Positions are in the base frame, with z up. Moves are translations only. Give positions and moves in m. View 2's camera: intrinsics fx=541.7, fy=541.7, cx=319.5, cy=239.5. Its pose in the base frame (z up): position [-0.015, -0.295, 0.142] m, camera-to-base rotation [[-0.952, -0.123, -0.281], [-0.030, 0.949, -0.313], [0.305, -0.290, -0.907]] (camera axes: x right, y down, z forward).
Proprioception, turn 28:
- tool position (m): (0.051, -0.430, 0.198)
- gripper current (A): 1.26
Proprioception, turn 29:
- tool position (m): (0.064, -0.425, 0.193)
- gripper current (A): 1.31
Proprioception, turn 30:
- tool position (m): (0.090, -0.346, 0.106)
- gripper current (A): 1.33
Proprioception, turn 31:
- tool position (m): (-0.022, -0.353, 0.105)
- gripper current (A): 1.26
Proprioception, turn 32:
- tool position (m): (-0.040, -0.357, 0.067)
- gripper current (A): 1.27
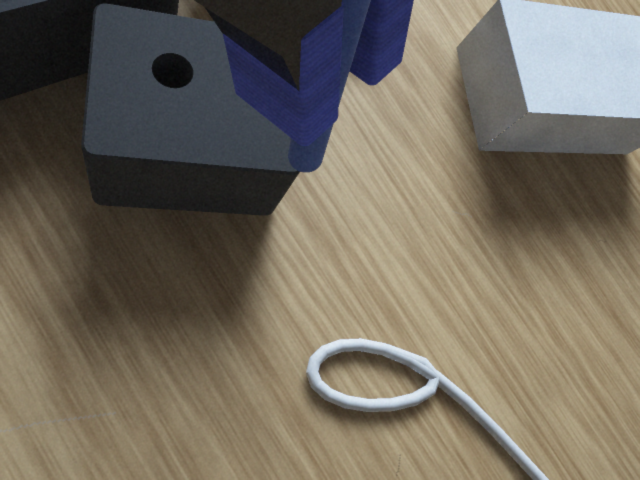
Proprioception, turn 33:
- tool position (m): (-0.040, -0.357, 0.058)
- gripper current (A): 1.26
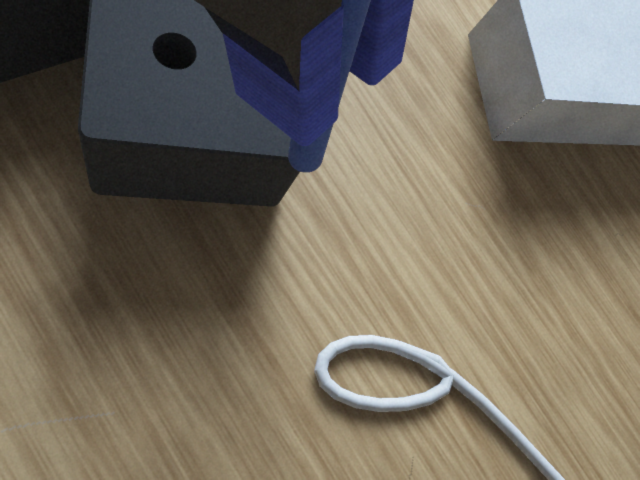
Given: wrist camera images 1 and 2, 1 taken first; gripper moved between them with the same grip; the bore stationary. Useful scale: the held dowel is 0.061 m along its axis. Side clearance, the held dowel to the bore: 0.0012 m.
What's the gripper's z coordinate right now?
0.058
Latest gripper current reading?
1.26 A
